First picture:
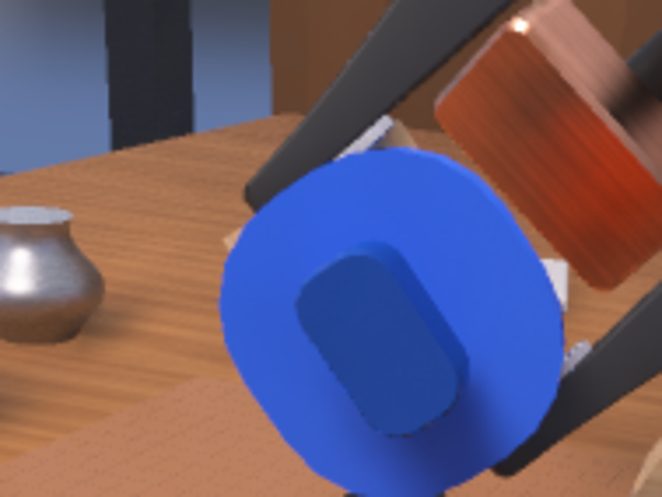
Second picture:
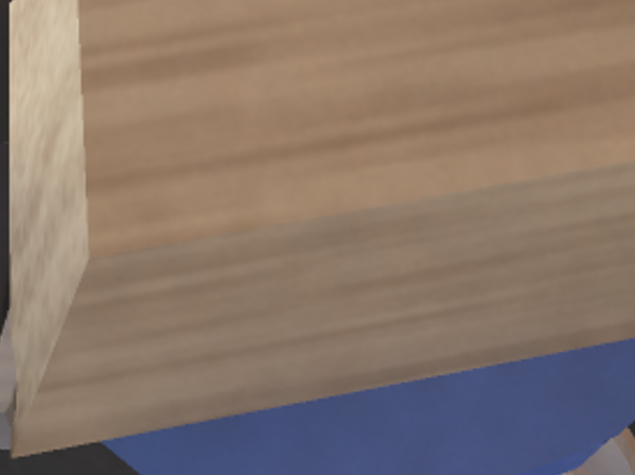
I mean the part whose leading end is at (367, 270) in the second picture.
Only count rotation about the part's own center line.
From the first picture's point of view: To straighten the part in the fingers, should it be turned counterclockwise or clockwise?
Counterclockwise

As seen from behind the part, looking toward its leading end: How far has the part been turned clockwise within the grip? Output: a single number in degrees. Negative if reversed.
-9

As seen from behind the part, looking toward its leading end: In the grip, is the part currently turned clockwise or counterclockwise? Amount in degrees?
Counterclockwise, 9°

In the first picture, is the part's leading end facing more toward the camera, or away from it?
Toward

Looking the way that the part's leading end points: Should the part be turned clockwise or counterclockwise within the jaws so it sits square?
Clockwise
